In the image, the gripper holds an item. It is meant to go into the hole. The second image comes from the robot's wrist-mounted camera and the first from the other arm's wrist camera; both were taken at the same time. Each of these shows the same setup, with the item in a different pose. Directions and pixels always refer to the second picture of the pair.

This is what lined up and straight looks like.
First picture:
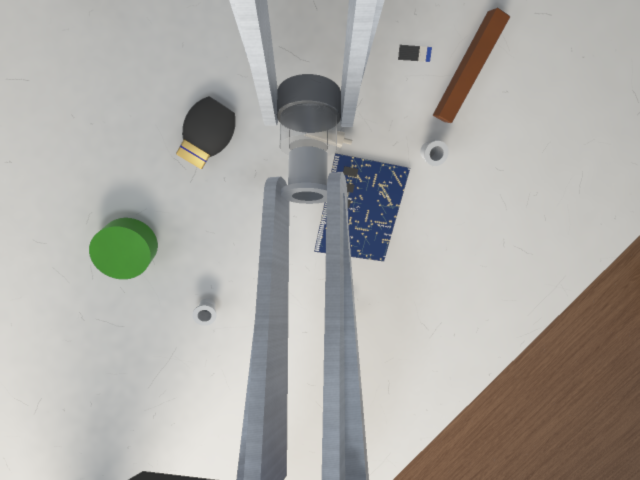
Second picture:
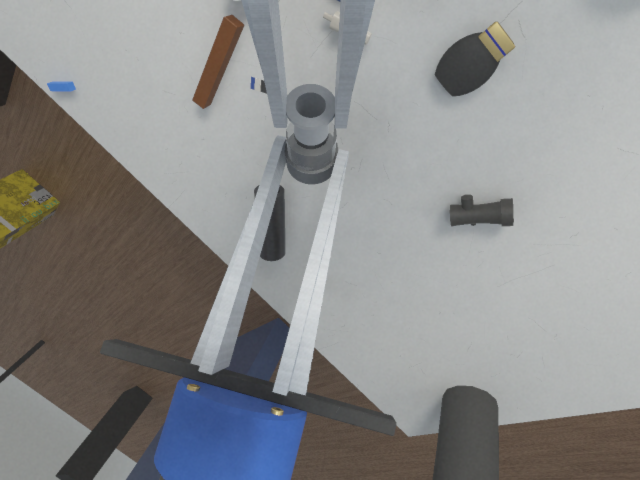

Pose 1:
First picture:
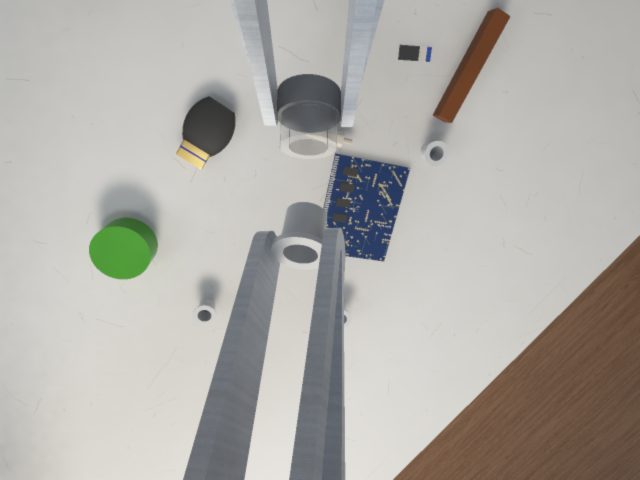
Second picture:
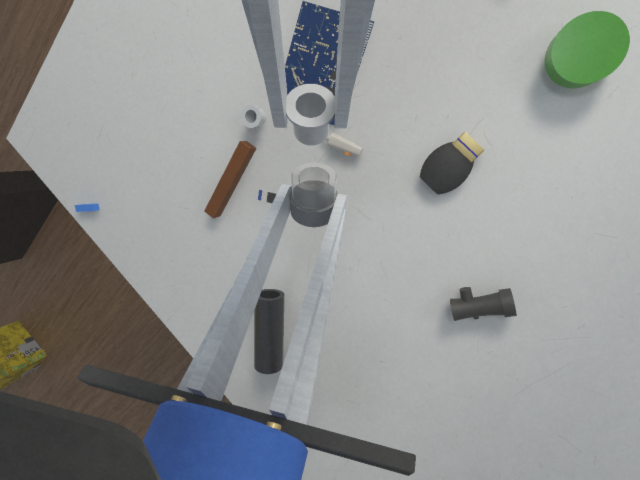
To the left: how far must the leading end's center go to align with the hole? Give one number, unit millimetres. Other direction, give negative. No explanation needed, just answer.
-1
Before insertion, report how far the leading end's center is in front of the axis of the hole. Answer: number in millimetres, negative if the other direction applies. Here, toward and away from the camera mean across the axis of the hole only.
+5
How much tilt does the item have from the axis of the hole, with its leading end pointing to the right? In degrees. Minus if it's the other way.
0
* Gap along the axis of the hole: 29 mm

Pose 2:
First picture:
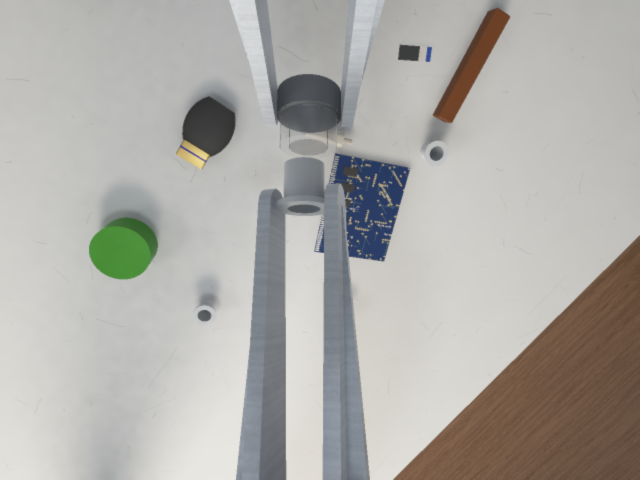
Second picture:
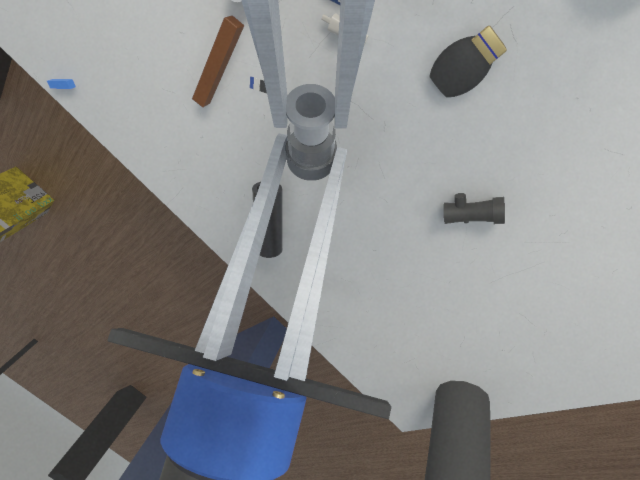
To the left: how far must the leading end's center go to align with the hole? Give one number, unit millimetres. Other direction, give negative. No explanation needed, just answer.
0
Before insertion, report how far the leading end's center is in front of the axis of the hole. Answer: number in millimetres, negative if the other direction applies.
+6
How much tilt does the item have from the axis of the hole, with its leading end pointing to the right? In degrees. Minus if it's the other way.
+1
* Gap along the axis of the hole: 10 mm

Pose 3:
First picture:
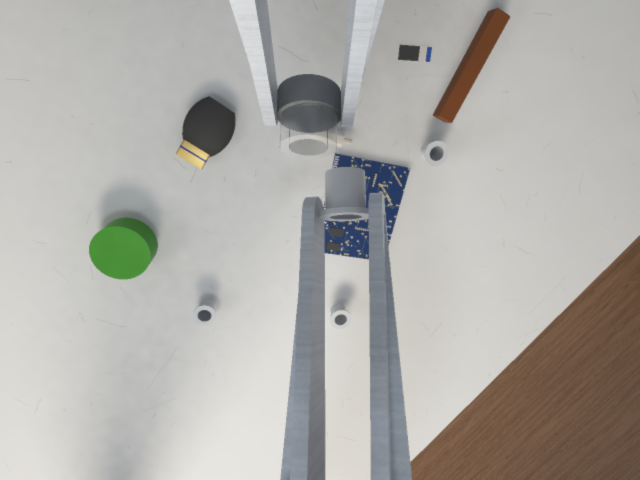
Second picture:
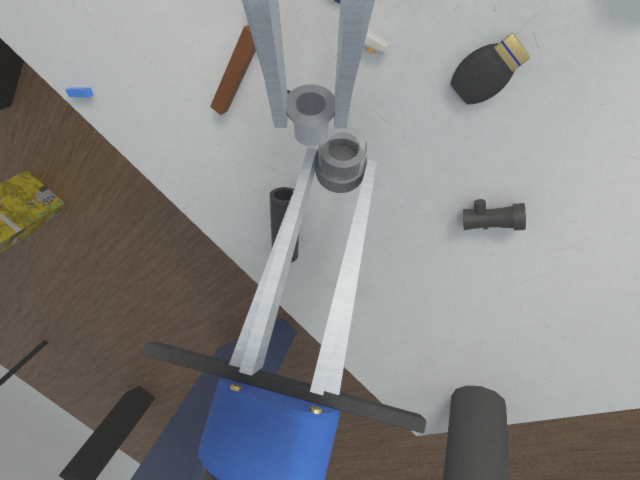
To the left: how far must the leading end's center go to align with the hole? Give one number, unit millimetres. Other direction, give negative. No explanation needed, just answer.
-15
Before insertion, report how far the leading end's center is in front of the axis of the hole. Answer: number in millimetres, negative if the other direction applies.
+1
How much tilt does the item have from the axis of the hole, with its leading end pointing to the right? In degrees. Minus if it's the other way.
0
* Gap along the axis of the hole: 12 mm
